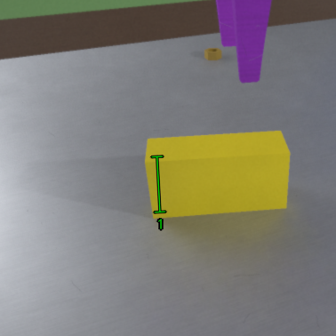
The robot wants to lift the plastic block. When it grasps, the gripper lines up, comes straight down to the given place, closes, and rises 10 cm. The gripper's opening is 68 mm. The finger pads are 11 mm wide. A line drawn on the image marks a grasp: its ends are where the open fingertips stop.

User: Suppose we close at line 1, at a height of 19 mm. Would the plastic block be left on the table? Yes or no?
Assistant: No
